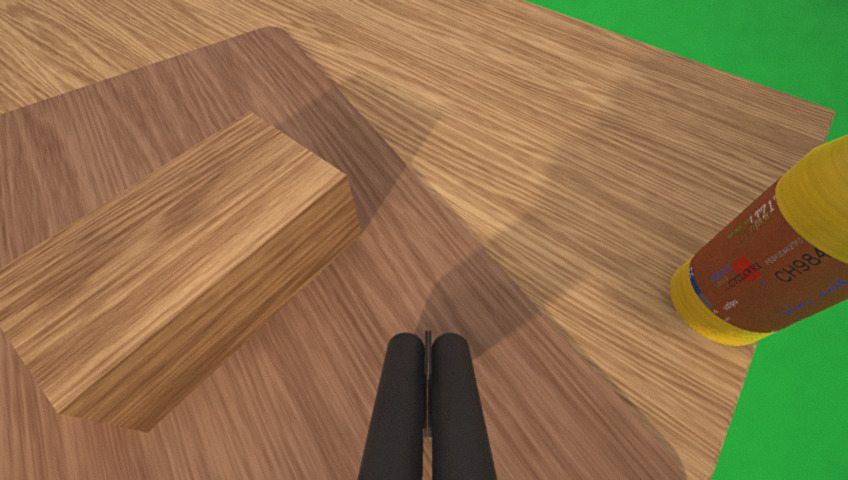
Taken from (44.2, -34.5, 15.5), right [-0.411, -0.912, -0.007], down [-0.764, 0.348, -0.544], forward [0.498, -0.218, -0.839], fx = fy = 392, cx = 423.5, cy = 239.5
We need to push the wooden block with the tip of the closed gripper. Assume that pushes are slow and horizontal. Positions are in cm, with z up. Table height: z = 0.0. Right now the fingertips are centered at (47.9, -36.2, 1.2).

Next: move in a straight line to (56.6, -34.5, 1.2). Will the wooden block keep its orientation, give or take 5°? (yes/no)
no
